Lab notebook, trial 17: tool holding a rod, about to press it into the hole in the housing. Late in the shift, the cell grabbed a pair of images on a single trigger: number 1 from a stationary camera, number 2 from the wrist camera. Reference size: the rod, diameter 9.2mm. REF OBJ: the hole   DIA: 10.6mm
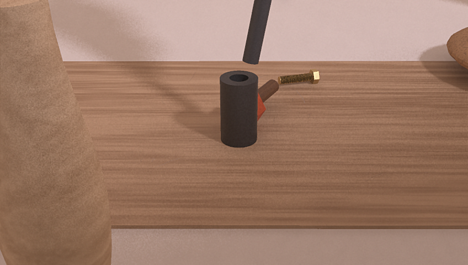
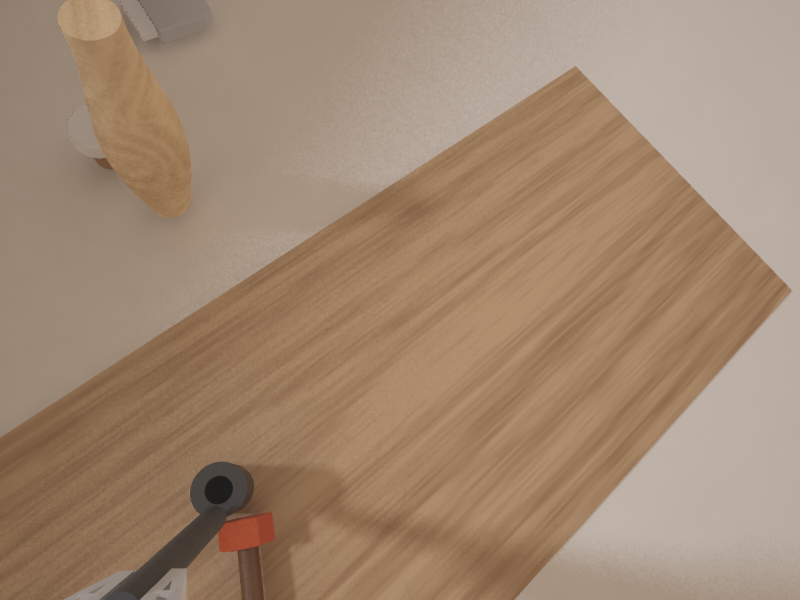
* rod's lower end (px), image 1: (250, 61)
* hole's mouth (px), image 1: (238, 77)
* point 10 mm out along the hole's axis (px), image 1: (238, 60)
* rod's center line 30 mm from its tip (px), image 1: (261, 8)
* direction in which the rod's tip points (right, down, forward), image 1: [-0.18, 0.89, 0.41]
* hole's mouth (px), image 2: (218, 489)
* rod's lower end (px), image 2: (213, 518)
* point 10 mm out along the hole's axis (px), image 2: (215, 490)
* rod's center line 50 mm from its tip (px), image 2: (168, 564)
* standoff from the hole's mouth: 6.5 mm
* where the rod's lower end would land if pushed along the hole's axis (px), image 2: (216, 517)
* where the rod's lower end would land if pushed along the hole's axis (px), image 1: (250, 72)

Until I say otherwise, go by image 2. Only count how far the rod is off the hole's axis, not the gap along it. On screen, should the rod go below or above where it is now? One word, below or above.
above

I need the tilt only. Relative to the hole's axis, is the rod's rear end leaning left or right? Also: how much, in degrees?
left, 5°

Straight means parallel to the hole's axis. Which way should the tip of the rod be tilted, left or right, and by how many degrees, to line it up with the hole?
Left, 5 degrees

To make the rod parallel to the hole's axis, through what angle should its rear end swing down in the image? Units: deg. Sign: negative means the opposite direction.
-10

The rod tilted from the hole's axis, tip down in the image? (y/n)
no

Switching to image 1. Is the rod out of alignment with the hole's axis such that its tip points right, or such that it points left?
left

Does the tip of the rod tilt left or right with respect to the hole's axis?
left
